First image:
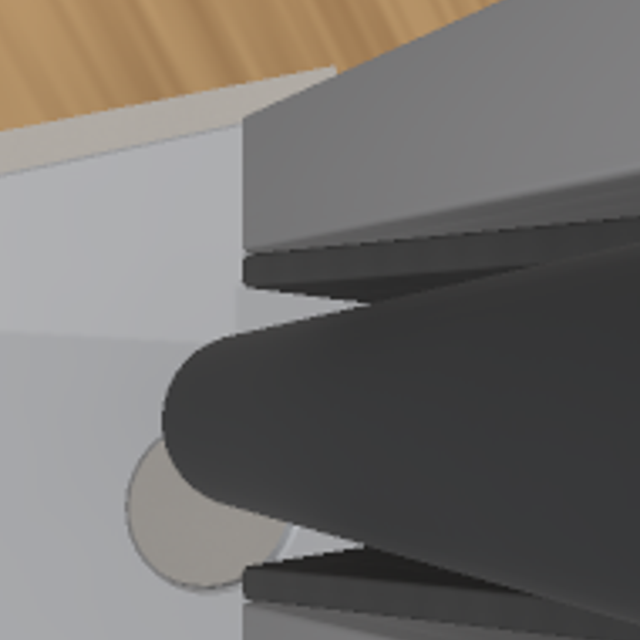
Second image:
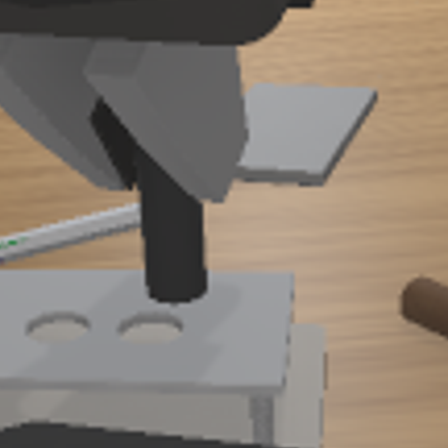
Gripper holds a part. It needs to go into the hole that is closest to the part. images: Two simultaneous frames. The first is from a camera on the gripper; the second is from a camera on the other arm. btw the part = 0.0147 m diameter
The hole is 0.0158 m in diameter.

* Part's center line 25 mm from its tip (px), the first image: [355, 423]
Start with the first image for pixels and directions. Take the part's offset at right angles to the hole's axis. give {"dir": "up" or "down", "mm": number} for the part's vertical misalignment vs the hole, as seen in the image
{"dir": "up", "mm": 7.9}
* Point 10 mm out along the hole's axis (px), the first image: [244, 513]
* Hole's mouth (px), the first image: [216, 505]
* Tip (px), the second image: [177, 289]
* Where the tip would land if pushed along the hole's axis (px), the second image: [180, 333]
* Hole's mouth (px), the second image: [150, 328]
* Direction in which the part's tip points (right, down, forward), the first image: [-0.44, 0.00, 0.90]
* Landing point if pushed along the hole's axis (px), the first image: [215, 420]
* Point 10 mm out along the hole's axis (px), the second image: [147, 291]
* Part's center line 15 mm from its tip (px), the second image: [172, 232]
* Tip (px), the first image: [249, 420]
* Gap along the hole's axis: 11.9 mm
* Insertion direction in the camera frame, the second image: [0.09, 0.92, 0.38]
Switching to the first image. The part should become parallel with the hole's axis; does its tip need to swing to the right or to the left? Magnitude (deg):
0°
